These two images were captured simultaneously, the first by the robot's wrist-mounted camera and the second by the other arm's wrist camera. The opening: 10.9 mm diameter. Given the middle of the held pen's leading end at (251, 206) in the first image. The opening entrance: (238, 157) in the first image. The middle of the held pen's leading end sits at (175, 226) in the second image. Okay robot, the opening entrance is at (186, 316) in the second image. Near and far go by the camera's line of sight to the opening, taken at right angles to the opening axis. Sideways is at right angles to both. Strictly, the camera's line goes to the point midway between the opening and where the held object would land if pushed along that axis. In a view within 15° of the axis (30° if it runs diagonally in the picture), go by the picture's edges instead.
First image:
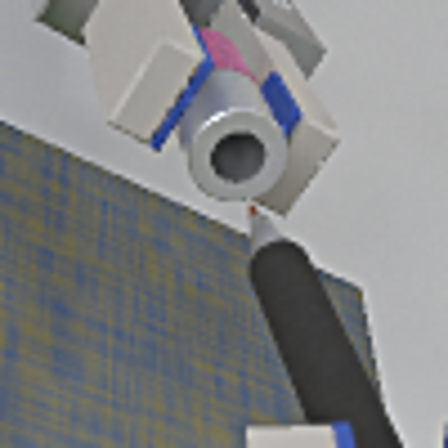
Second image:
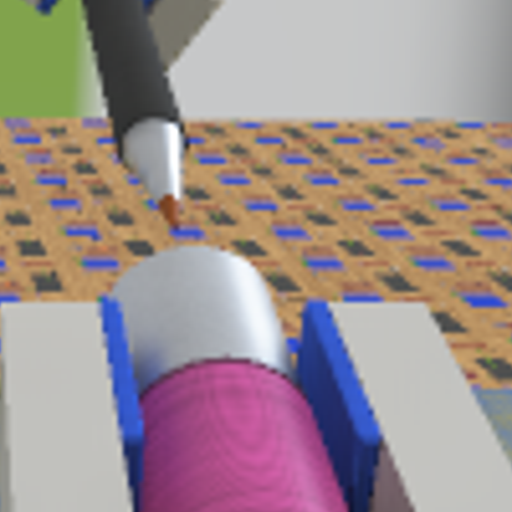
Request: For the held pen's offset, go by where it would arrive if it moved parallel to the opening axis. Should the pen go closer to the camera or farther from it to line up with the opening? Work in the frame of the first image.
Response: Farther
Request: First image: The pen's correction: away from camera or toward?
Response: Away from the camera.
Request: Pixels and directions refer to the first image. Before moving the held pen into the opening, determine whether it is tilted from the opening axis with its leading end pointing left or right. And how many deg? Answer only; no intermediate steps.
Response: 0 deg
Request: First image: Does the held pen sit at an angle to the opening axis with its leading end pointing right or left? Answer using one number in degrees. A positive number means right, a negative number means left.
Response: 0
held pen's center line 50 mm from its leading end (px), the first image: (319, 357)
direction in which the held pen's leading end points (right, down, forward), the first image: [-0.15, -0.51, 0.84]
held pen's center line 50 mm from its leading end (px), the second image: (130, 68)
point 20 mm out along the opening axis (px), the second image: (164, 230)
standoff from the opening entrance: 22.0 mm
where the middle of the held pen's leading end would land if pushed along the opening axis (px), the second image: (200, 321)
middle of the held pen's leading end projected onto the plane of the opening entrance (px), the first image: (229, 156)
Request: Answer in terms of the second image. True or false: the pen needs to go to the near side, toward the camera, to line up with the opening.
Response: True
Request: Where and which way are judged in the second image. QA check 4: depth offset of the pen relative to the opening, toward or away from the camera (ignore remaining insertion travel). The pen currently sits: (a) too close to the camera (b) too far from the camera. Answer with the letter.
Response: b
